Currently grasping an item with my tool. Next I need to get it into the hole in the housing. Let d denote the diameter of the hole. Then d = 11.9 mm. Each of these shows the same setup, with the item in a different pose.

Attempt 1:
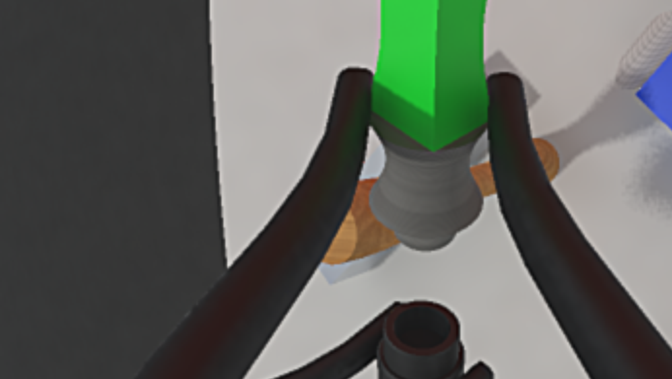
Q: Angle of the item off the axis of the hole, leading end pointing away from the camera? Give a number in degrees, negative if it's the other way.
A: 0

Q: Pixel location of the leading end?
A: (425, 230)

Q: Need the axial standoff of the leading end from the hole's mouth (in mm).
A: 29.5 mm

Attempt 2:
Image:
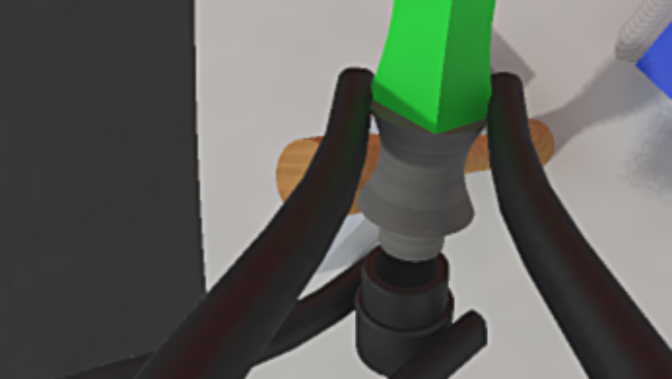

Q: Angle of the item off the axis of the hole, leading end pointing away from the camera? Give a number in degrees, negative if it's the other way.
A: -9

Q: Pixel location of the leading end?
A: (410, 243)

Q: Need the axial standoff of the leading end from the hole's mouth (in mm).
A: 7.7 mm

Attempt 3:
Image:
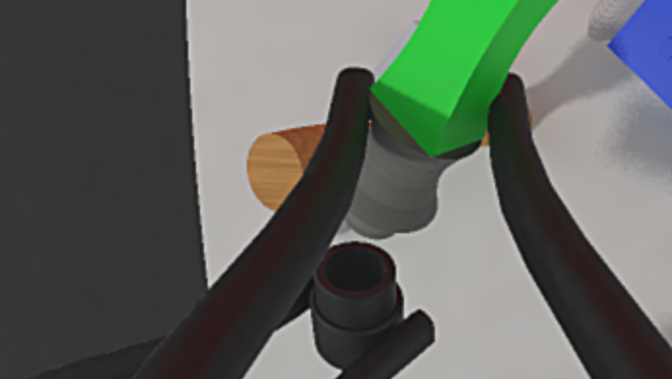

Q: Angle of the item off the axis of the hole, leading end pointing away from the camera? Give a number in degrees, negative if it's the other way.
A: 4

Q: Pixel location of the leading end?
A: (369, 216)

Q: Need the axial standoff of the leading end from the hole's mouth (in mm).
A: 13.6 mm

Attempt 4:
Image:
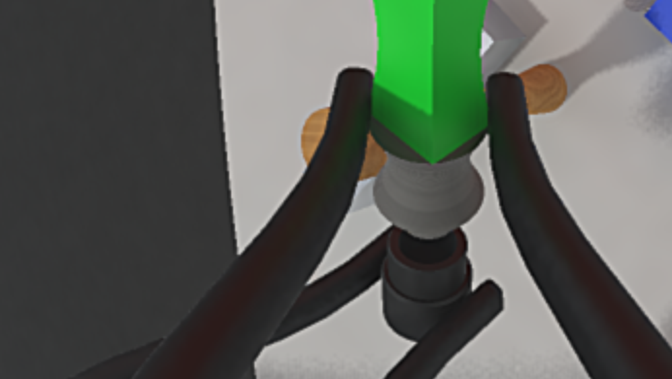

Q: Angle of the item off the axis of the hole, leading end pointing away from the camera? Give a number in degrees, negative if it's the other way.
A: 6

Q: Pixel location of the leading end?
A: (428, 215)

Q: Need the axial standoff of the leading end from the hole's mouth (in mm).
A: 9.7 mm

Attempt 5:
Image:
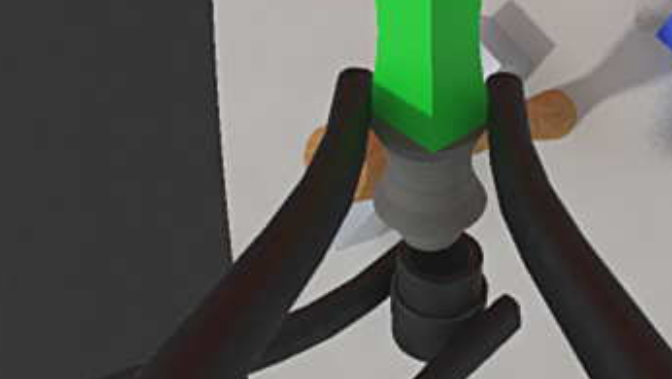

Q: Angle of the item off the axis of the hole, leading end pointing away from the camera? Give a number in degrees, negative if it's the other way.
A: 1

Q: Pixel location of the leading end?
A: (430, 229)

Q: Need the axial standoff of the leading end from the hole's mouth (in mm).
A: 5.2 mm

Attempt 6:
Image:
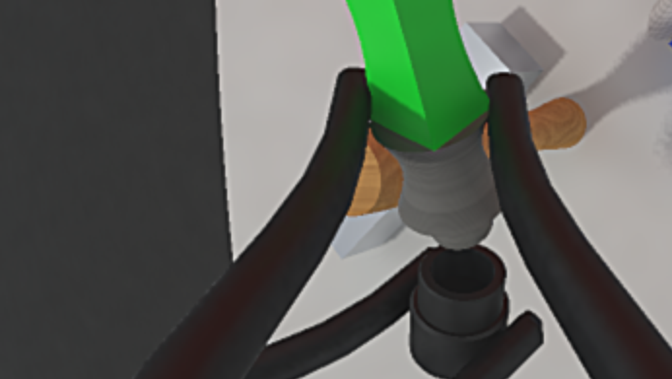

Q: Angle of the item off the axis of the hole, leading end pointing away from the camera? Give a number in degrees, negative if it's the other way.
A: 1

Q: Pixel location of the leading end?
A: (462, 227)

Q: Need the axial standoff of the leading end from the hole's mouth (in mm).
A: 5.7 mm

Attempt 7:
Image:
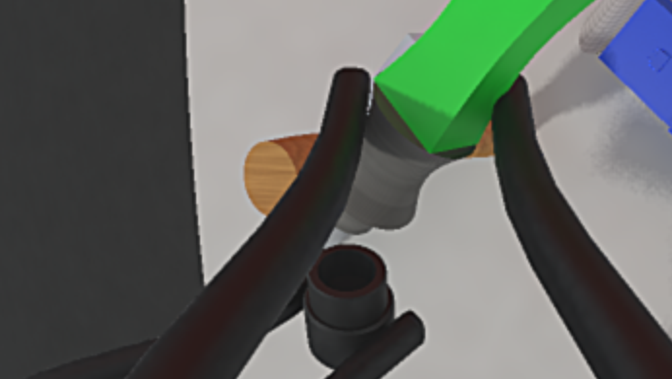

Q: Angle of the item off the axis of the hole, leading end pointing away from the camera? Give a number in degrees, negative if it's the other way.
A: 5

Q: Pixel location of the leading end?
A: (345, 210)

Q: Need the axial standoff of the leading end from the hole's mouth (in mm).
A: 19.6 mm

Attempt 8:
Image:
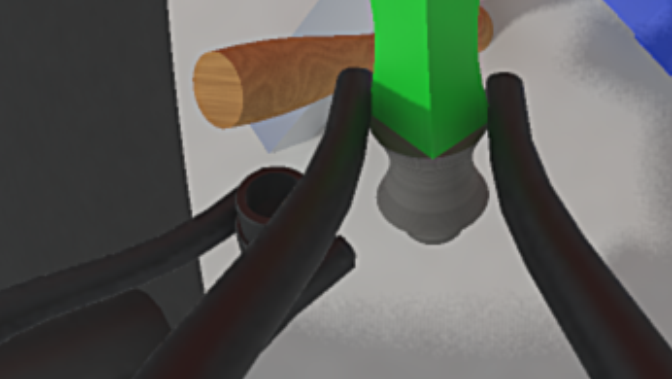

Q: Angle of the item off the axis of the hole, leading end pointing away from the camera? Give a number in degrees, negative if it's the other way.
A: -5

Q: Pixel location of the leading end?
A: (434, 222)

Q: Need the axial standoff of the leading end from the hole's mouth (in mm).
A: 2.7 mm
